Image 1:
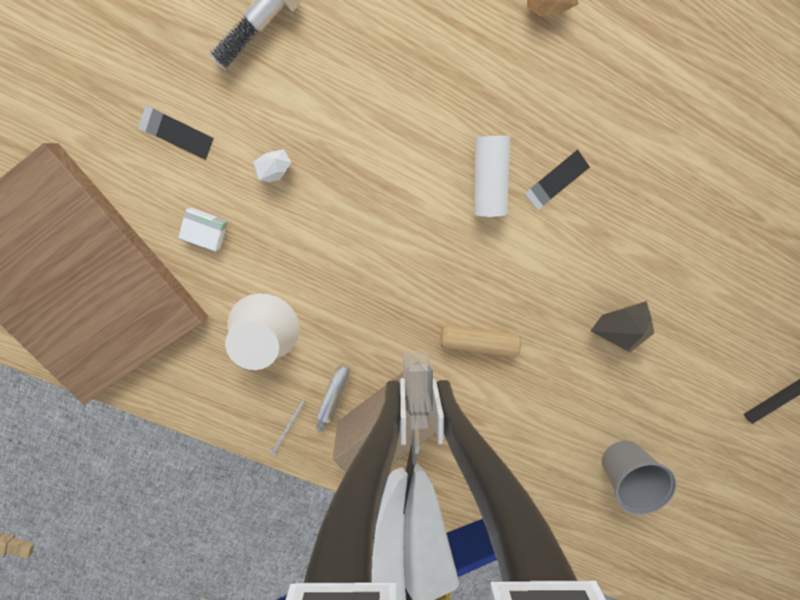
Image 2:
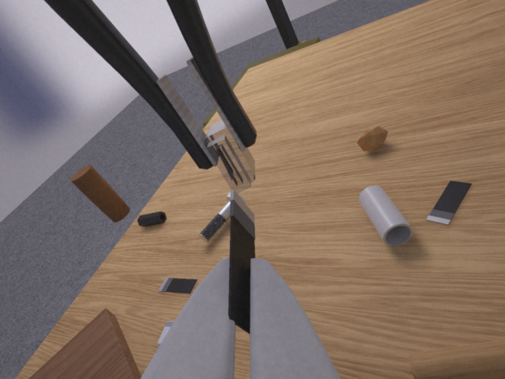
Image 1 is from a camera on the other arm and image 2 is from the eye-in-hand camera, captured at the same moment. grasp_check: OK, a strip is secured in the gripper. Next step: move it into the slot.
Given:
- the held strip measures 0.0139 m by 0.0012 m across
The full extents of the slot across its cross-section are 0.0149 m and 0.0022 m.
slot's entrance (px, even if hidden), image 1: [417, 417]
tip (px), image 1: [417, 433]
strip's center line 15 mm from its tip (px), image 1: [411, 460]
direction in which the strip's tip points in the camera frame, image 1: [0.14, -0.88, -0.46]
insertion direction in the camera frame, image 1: [-0.01, -0.99, -0.16]
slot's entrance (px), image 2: [229, 168]
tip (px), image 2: [242, 203]
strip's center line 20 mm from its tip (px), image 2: [243, 257]
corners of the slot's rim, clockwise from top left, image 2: [215, 150], [221, 148], [242, 184], [237, 187]
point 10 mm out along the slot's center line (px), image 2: [227, 180]
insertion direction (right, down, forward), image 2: [0.00, -0.45, 0.89]
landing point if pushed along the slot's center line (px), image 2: [243, 188]
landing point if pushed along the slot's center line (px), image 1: [417, 409]
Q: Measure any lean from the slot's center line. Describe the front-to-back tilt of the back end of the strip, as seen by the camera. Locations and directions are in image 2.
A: Leaning away from the camera
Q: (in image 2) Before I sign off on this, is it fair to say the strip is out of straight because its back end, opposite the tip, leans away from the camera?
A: Yes
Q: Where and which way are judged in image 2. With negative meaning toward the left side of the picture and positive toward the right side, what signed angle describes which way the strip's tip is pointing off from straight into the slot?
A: -4°
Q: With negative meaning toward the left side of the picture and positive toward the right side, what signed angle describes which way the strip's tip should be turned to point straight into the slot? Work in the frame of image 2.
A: +4°
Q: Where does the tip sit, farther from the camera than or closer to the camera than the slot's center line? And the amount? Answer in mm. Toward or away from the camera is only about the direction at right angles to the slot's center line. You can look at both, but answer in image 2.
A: 7.1 mm farther
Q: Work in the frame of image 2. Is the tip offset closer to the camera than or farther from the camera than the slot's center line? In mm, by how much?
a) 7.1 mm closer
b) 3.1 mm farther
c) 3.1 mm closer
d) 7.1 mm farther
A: d
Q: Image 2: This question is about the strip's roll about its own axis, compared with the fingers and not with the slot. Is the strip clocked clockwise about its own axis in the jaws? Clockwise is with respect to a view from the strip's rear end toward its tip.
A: no
